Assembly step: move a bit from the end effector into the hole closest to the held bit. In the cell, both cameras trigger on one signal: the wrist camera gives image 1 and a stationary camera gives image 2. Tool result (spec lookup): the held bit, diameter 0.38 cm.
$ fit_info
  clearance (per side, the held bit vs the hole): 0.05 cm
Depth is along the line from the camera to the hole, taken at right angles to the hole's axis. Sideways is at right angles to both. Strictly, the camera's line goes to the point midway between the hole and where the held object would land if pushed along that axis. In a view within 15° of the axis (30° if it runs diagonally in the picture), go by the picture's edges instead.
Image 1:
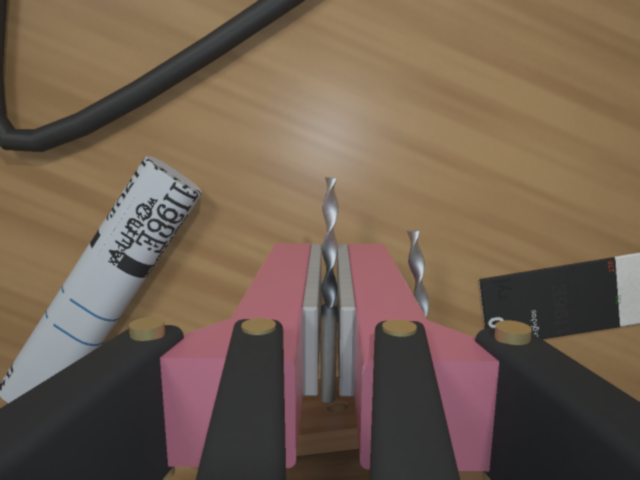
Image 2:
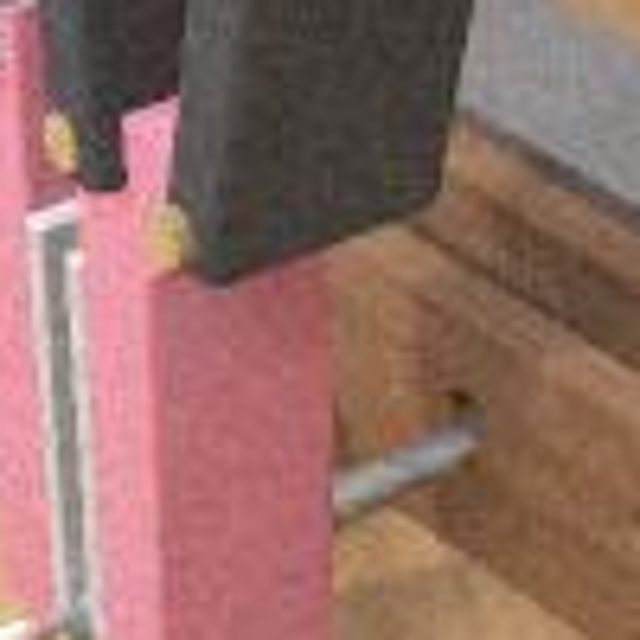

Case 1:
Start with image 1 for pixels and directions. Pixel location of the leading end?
(327, 400)
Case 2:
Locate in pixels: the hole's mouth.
(337, 406)
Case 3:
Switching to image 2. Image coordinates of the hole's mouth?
(467, 418)
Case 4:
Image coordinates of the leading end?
(469, 442)
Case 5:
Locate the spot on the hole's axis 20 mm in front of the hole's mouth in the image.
(289, 527)
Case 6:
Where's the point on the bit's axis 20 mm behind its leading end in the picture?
(269, 531)
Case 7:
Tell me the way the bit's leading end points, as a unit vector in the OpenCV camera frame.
[0.82, -0.32, 0.47]
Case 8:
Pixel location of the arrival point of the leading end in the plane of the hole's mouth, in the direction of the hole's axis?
(484, 432)
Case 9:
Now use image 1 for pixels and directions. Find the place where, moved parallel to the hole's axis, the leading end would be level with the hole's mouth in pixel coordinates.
(328, 406)
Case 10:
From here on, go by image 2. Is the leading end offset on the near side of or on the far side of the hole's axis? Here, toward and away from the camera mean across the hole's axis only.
Near side
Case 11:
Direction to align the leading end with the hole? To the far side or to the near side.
Far side
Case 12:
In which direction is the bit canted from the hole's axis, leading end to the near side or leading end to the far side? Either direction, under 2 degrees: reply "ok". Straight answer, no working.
Near side
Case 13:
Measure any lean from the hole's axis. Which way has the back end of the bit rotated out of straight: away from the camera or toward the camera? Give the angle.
Away from the camera, 6°
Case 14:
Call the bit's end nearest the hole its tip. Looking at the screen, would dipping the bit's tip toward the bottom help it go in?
No
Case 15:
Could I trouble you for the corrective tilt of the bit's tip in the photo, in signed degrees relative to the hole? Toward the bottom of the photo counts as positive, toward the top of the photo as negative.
-7°
